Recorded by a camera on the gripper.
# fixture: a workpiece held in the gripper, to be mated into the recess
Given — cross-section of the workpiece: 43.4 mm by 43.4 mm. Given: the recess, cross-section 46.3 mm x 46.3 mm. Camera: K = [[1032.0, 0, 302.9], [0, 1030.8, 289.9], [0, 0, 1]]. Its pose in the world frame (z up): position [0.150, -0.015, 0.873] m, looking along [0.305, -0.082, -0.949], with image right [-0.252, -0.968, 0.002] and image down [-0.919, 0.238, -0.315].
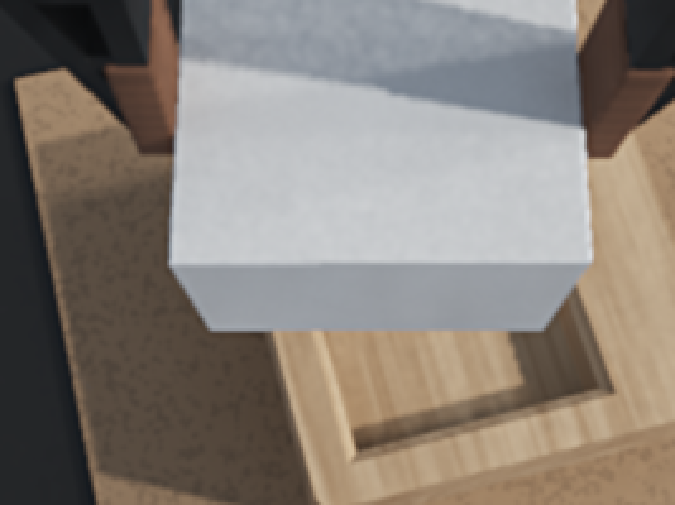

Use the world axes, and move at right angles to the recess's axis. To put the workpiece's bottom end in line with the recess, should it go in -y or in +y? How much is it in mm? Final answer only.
15.8 mm -y
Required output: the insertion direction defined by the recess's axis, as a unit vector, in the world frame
[0.00, 0.00, -1.00]
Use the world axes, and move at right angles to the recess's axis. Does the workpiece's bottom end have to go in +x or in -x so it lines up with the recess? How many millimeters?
4.5 mm -x
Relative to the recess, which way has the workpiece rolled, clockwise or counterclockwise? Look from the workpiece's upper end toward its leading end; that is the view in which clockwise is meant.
clockwise
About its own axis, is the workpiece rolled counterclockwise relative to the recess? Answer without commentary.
no
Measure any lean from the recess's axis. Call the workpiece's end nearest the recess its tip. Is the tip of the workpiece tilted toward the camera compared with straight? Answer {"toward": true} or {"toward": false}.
{"toward": false}
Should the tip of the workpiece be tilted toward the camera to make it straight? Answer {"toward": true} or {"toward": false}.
{"toward": true}
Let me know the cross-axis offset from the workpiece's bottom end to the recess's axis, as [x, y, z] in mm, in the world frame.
[-4.5, -15.8, 0.0]
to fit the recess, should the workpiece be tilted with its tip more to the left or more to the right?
left
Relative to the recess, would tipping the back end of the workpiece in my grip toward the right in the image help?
Yes
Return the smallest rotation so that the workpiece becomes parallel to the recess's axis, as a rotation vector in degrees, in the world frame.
[4, 2, 0]
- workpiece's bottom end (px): (374,176)
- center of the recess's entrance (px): (443,299)
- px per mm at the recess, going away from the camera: 5.1
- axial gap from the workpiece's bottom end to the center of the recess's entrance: 53.5 mm
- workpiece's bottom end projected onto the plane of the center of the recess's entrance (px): (354,297)
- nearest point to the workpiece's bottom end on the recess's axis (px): (494,179)
